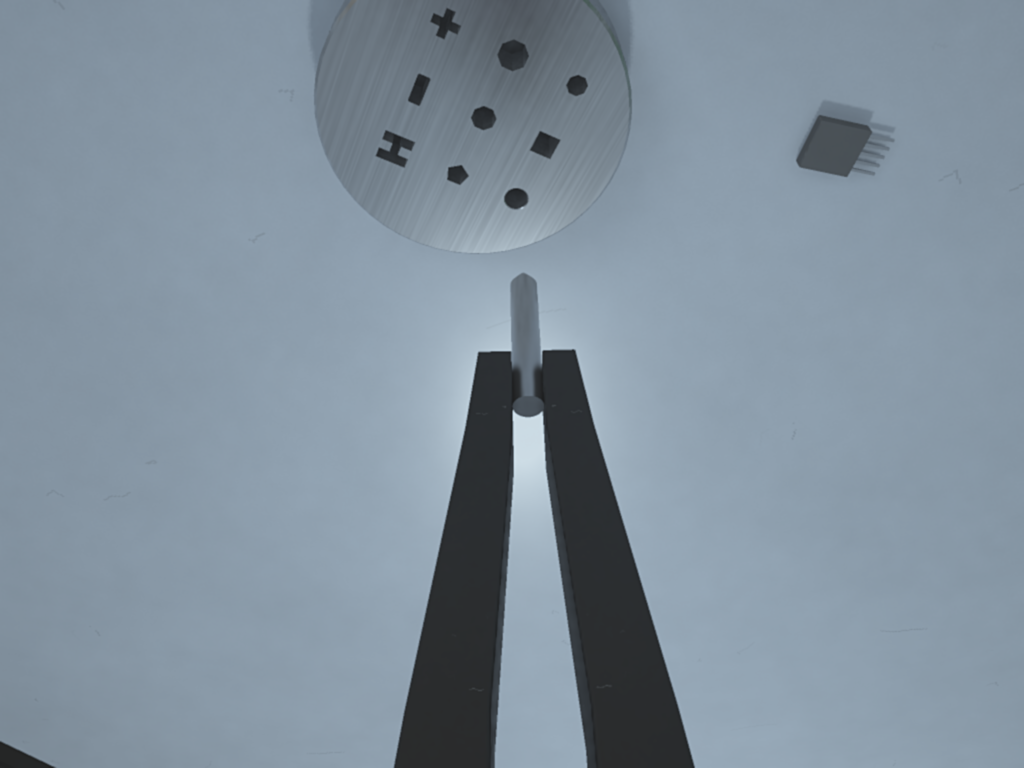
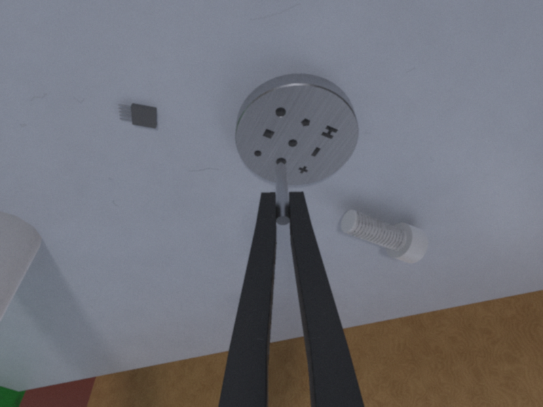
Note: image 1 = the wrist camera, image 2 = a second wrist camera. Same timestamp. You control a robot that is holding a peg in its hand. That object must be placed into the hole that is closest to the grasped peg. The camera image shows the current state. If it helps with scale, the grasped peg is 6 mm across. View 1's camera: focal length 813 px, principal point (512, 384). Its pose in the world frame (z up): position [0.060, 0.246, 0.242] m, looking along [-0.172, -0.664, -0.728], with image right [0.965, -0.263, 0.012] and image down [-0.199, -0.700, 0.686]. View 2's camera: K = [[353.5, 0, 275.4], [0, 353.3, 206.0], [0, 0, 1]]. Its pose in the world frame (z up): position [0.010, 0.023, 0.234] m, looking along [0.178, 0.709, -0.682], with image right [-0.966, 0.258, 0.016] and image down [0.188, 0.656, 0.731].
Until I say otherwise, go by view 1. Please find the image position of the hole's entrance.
(516, 199)

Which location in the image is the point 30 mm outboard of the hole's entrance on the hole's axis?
(518, 264)

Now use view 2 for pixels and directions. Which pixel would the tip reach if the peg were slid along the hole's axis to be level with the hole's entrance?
(279, 119)

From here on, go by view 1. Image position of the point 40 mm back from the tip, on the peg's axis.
(528, 404)

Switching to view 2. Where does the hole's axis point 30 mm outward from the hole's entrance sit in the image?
(282, 142)

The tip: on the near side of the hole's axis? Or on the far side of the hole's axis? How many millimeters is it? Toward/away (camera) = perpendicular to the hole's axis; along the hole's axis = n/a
far side, 4.8 mm

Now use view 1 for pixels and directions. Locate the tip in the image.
(523, 275)

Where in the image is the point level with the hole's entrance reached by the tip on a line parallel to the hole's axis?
(519, 182)

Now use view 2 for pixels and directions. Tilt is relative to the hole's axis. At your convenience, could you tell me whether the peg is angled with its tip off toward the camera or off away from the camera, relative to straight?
Away

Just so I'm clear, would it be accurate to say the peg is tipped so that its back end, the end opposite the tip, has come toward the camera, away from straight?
Yes

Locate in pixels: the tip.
(280, 163)

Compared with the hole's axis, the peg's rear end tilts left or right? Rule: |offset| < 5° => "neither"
neither

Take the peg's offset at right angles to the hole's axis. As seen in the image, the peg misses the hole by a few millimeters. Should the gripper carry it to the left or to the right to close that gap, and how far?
To the right, 1.2 mm

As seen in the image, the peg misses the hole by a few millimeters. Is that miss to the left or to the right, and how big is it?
To the left, 1.2 mm

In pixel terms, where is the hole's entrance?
(280, 112)

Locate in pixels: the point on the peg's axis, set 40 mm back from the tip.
(282, 219)
